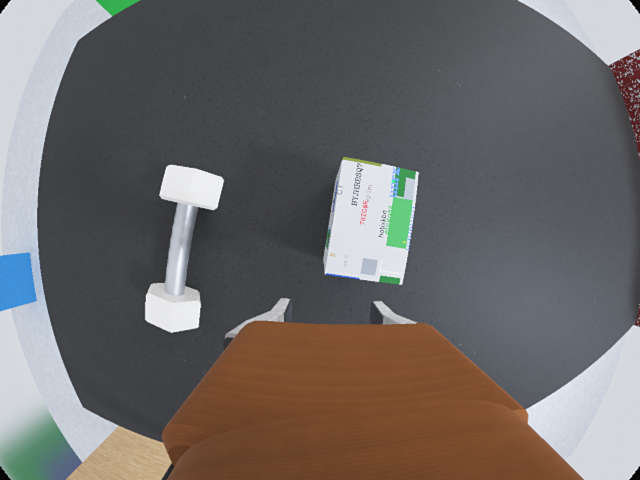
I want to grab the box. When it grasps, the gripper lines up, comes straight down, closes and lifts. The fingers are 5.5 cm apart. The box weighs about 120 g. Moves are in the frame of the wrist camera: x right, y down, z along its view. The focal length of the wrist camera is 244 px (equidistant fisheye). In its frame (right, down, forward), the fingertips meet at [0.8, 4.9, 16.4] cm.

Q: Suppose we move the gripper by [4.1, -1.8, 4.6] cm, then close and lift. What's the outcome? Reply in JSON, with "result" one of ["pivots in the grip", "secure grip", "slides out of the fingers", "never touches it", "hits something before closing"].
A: {"result": "hits something before closing"}
